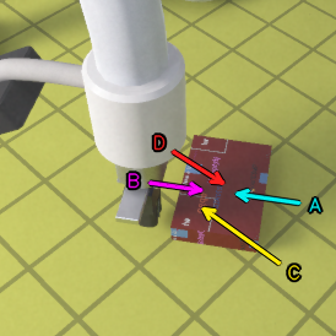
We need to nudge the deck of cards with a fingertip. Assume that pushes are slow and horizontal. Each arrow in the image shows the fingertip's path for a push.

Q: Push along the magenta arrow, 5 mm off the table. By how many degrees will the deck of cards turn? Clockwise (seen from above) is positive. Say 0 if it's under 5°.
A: 0
